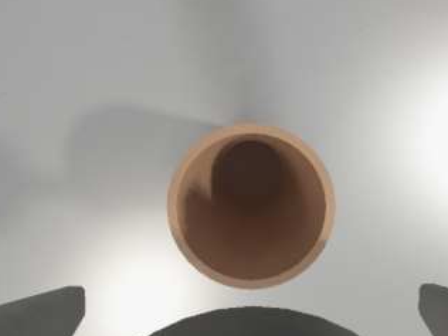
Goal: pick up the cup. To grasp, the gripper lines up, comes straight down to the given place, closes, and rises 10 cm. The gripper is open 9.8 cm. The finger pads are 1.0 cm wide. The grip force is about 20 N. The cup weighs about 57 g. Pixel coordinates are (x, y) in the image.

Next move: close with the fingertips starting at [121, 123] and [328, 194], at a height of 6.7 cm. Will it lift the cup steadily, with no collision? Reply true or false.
true
